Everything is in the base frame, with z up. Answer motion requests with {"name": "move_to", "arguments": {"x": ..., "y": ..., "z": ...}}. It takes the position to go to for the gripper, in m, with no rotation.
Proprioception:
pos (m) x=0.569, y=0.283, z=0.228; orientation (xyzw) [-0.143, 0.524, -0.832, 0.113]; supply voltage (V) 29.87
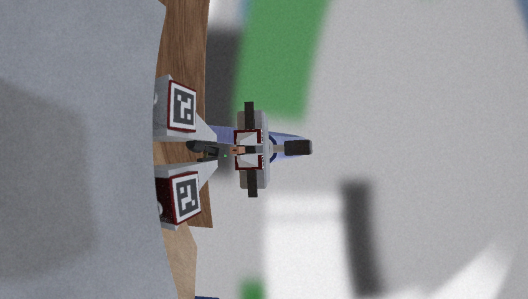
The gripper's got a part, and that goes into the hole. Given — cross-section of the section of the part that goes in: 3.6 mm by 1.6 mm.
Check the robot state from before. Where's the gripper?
x=0.569, y=0.283, z=0.228

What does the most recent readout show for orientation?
[-0.143, 0.524, -0.832, 0.113]

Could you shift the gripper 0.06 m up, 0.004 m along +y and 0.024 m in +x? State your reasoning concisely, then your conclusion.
Now at x=0.569, y=0.283, z=0.228
Move by x=0.024, y=0.004, z=0.060
x: 0.569 + 0.024 = 0.593
y: 0.283 + 0.004 = 0.287
z: 0.228 + 0.060 = 0.288
Final answer: {"name": "move_to", "arguments": {"x": 0.593, "y": 0.287, "z": 0.288}}
